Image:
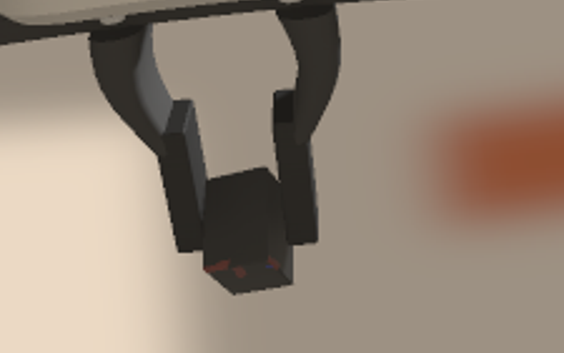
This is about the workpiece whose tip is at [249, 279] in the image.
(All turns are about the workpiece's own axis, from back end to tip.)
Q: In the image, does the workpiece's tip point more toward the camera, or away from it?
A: toward
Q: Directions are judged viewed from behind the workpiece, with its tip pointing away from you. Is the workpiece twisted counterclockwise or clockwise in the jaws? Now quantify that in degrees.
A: 15° clockwise
